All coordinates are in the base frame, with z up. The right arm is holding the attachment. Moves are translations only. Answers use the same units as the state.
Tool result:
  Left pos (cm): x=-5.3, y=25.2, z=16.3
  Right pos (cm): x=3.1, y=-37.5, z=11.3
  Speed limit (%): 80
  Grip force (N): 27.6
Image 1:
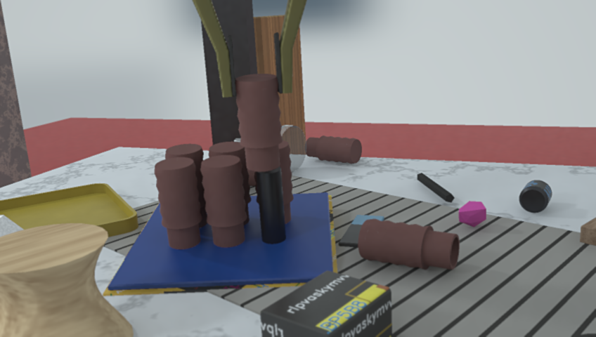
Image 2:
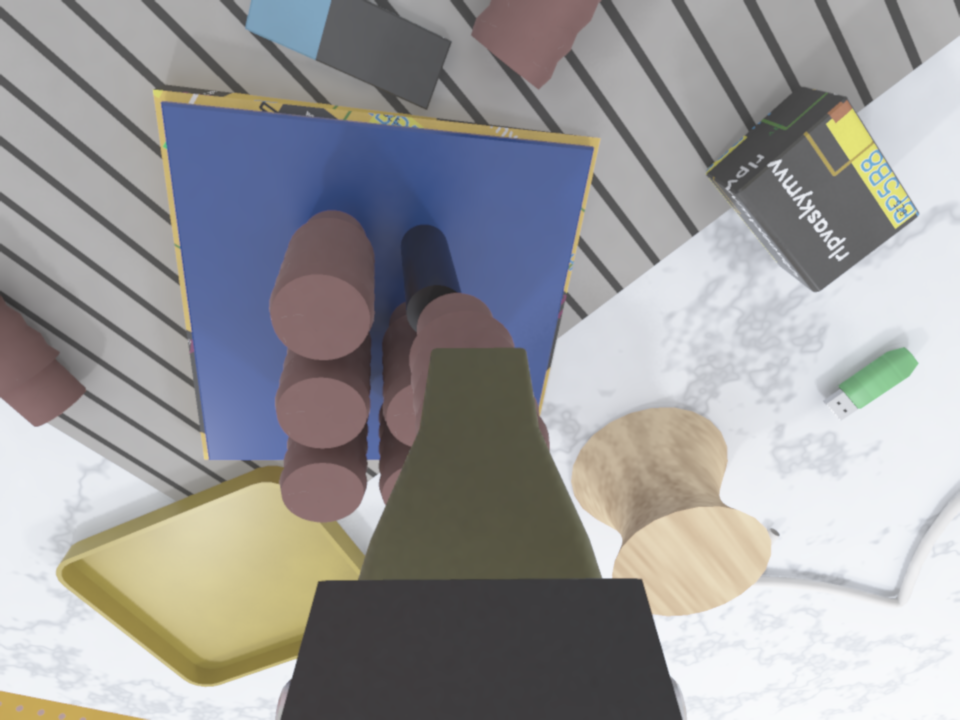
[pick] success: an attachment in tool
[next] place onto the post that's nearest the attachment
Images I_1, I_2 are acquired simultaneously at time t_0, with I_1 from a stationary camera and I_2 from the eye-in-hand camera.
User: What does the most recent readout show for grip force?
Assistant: 27.6 N

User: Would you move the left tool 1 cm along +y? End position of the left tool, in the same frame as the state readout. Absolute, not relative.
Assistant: x=-5.3, y=26.2, z=16.3
